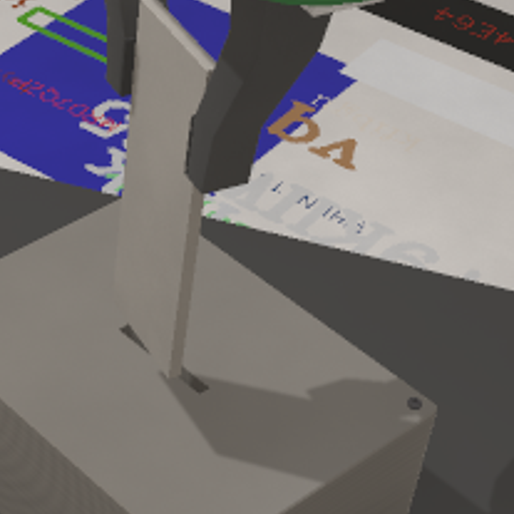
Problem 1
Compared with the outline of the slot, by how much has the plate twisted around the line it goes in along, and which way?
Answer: Clockwise, 16°.

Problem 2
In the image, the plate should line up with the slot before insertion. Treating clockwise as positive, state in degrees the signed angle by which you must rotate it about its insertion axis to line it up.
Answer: -16°

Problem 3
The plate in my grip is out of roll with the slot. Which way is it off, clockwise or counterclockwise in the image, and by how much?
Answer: Clockwise, by 16°.

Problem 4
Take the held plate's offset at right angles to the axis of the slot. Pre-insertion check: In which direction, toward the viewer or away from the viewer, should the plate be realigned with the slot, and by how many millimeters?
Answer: Away from the viewer, 17.3 mm

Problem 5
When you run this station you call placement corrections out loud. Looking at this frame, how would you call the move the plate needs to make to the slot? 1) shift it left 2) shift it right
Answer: 2

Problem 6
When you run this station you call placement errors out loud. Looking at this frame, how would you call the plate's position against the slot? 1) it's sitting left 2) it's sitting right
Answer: 1

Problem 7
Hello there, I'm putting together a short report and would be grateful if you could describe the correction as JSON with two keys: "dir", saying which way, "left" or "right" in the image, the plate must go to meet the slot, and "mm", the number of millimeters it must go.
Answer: {"dir": "right", "mm": 5.6}
